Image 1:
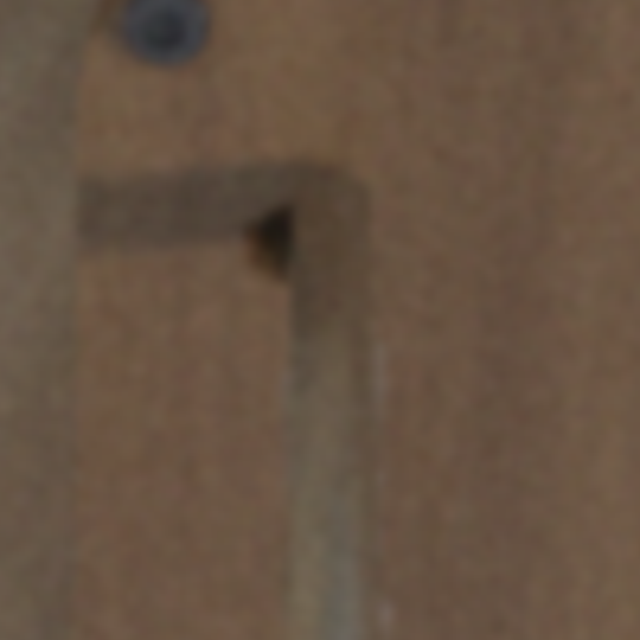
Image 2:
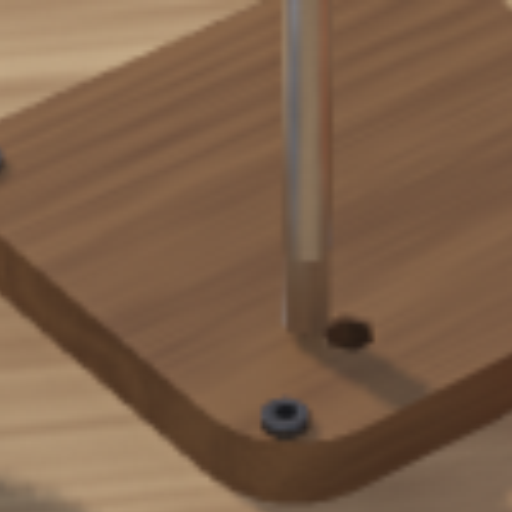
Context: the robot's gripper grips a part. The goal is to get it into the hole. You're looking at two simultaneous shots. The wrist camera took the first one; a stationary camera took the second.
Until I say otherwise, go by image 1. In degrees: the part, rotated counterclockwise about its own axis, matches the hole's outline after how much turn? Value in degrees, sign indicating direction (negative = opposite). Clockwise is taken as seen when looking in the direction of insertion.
-2
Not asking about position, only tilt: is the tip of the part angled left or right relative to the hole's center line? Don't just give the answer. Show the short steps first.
Tip at (333, 201)
30 mm back along its center line: (333, 417)
If it were straight, that would be at (312, 418)
The difference has a component of 20.2 px right
At about 18.33 px/mm, that's 20.2 / 18.33 = 1.1 mm
Its rear end leans asin(1.1 / 30) = 2° that way, so its tip points left
=> Left
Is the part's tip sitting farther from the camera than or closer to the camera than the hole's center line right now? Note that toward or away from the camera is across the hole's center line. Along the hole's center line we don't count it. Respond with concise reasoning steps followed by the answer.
Image 1: tip at (333, 201), hole at (288, 247)
Image 2: tip at (306, 324), hole at (349, 332)
Let g be the gap along the axis, d the offset away from image 1's camera, and s the offset to the right in image 1
s ≈ 2.4 mm
In image 1 it looks -3.2 mm out along the axis: 0.41 g + 0.91 d - 0.01 s = -3.2
In image 2 it looks 0.6 mm out along the axis: 0.78 g + 0.37 d + 0.5 s = 0.6
Solving: g = 1.1 mm, d = -4.0 mm
=> Closer
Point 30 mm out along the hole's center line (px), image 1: (263, 468)
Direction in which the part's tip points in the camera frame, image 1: [0.00, -0.46, 0.89]
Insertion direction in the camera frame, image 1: [0.04, -0.46, 0.89]
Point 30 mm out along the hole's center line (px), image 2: (360, 95)
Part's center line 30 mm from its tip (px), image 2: (307, 82)
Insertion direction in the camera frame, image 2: [0.03, 0.63, 0.77]
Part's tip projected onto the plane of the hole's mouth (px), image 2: (306, 333)
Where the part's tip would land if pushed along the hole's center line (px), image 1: (333, 193)
